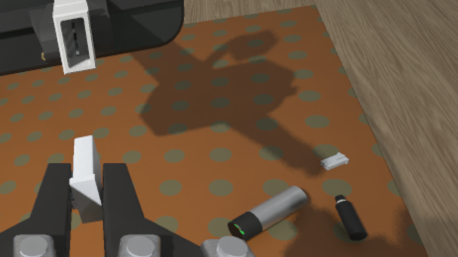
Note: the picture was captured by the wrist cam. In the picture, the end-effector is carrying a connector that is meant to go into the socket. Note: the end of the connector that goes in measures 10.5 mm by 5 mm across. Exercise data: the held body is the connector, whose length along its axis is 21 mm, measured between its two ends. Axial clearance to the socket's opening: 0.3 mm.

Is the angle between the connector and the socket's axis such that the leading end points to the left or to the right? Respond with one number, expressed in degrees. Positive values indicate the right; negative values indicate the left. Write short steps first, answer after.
Leading end at [88, 152]
20 mm back along its center line: [88, 199]
If it were straight, that would be at [92, 199]
The difference has a component of 4.6 px to the left
At about 4.42 px/mm, that's 4.6 / 4.42 = 1.0 mm
Its back end leans asin(1.0 / 20) = 3° that way, so its leading end points to the right
Answer: 3
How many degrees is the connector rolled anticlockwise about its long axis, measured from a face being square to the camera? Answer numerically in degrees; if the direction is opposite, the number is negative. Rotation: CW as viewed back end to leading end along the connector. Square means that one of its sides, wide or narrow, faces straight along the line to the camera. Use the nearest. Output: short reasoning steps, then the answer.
Across its leading end, its midline runs from [79, 154] to [97, 151]
Square to the camera, that would run from [78, 152] to [97, 152]
So it's rolled about 13° anticlockwise
Answer: 13
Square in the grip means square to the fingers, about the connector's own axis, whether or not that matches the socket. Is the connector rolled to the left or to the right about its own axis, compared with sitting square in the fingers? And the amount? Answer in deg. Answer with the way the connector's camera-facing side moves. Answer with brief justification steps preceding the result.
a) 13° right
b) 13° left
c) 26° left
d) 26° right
Across its leading end, its midline runs from [79, 154] to [97, 151]
Square in the fingers, that would run from [78, 152] to [97, 152]
So it's rolled about 13° to the left
Answer: b
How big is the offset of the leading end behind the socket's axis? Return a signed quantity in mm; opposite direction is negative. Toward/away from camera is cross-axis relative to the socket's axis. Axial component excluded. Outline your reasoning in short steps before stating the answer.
Leading end at [88, 152], socket at [75, 43]
Gap along the axis ≈ 0.3 mm
Pushed straight in, it lands at [88, 152]
Its miss has a component of 108.2 px away from the viewer
Scale that way ≈ 3.73 px/mm
Offset = 108.2 / 3.73 = 29.0 mm
Answer: 29.0
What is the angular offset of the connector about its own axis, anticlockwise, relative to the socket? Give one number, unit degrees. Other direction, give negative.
4
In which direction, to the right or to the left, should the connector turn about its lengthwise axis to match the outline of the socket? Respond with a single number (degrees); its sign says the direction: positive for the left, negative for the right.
-4
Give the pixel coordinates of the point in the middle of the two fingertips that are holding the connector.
[87, 184]
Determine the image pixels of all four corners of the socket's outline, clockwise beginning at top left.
[59, 21], [83, 16], [91, 65], [68, 69]
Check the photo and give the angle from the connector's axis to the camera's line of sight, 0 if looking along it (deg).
32
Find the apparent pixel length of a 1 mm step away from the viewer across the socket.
4.5
